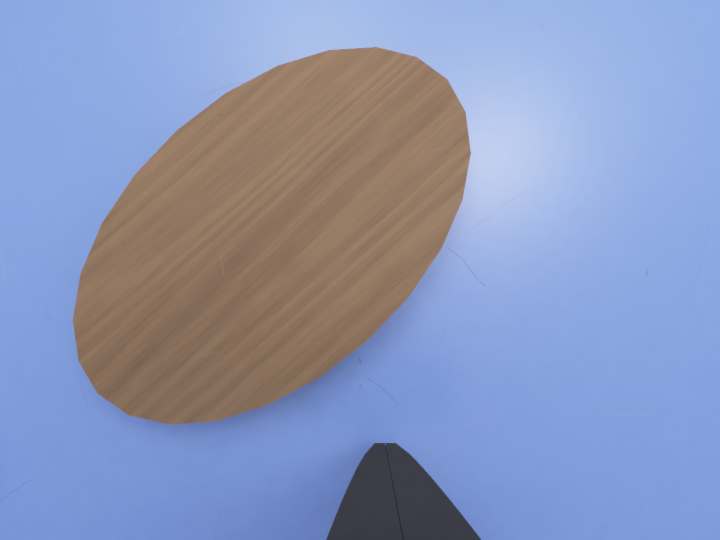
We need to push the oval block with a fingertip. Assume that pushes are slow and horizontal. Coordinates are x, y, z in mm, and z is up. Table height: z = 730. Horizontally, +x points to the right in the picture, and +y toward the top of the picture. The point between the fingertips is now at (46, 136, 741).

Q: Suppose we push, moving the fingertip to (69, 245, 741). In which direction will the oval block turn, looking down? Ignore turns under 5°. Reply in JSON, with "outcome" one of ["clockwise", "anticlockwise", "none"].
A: {"outcome": "anticlockwise"}
